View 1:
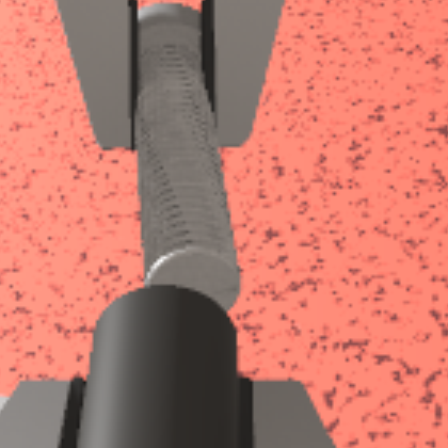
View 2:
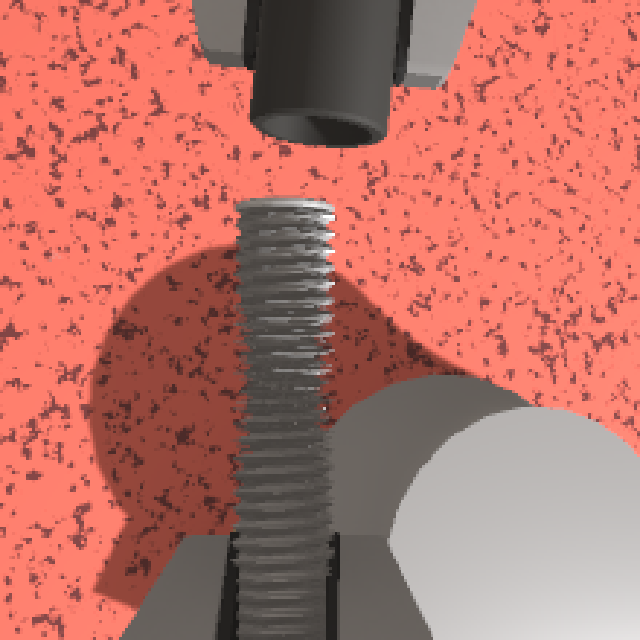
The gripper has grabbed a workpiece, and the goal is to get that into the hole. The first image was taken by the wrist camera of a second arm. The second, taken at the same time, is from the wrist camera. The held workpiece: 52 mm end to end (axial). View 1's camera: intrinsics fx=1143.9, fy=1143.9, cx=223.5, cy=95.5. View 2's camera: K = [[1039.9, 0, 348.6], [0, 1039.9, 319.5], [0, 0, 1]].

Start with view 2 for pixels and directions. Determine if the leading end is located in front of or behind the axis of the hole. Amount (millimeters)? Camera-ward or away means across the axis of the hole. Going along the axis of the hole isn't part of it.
Behind, 0.4 mm
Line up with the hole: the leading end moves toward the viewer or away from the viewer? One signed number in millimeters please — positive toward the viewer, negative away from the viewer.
+0.4
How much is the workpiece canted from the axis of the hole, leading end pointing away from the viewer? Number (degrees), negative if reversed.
0
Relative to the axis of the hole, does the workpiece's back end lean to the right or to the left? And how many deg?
Right, 6 deg
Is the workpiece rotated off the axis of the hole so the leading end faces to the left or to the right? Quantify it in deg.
Left, 6 deg
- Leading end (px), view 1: (193, 289)
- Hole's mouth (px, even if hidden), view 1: (165, 338)
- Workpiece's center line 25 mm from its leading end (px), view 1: (177, 154)
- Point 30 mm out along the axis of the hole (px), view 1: (176, 161)
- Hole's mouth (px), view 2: (317, 131)
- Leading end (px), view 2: (284, 204)
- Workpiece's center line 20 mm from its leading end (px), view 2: (283, 412)
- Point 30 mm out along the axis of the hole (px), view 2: (286, 440)
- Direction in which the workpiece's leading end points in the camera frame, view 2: [0.00, -1.00, 0.06]
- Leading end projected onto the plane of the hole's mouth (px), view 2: (292, 129)
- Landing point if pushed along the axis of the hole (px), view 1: (192, 341)
